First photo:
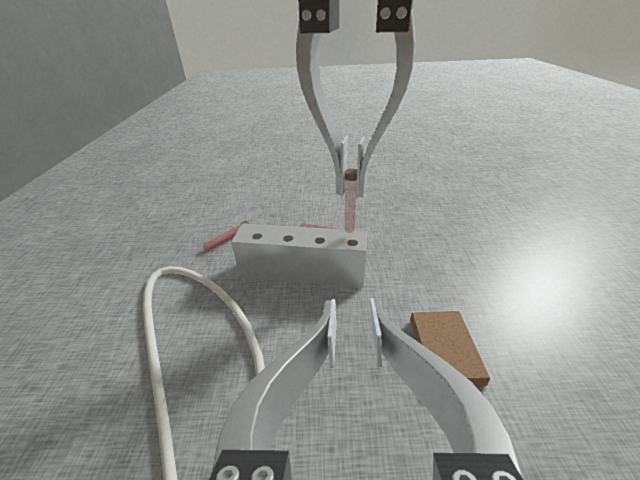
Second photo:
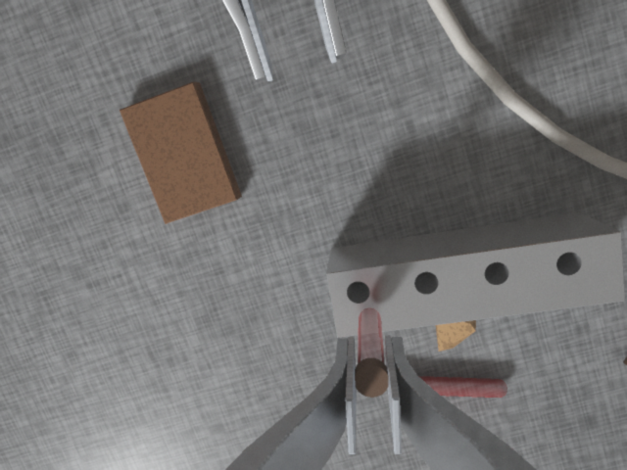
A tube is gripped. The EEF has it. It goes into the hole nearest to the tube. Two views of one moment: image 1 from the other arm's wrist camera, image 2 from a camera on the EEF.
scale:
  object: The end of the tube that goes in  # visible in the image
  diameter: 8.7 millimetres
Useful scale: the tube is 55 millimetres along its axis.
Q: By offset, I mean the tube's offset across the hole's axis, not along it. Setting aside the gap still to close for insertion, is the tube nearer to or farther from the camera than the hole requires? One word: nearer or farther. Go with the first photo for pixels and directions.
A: farther

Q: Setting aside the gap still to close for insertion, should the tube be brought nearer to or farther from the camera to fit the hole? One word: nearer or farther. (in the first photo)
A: nearer

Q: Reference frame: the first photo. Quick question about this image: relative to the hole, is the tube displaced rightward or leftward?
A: It's displaced leftward.

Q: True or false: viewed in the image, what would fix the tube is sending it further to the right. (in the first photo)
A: True
